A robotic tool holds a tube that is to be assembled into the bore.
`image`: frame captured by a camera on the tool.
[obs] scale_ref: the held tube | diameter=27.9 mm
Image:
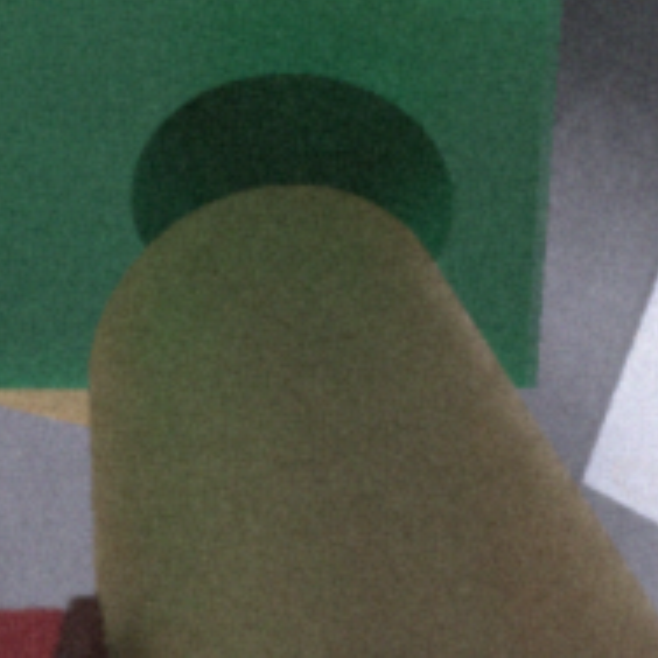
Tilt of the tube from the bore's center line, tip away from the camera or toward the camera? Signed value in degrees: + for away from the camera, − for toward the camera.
+20
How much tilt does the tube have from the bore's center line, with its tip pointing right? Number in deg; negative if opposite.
-12
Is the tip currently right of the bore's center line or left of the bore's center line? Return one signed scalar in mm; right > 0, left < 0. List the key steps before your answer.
Tip at (277, 362), bore at (293, 206)
Gap along the axis ≈ 17.5 mm
Pushed straight in, it lands at (295, 207)
Its miss has a component of 2.5 px right
Scale that way ≈ 11.41 px/mm
Offset = 2.5 / 11.41 = 0.2 mm
Answer: +0.2
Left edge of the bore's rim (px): (131, 191)
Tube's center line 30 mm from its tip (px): (360, 627)
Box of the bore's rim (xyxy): [131, 74, 452, 326]
